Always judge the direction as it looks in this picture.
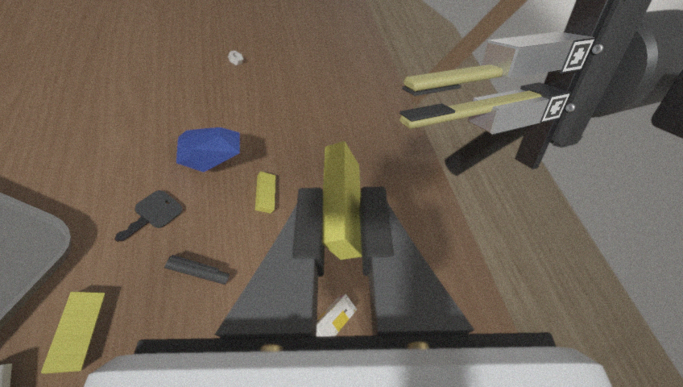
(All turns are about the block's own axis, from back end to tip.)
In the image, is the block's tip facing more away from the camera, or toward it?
away

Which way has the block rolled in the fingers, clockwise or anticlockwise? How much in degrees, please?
22.7 degrees anticlockwise
